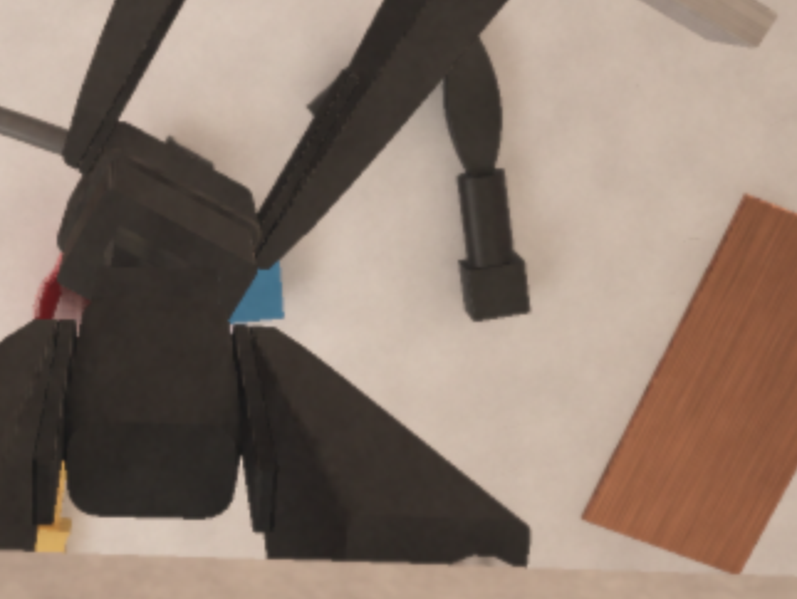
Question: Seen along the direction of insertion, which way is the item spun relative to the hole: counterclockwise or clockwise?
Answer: It's spun counterclockwise.
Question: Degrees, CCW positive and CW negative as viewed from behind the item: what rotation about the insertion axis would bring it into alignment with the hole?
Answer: -28°
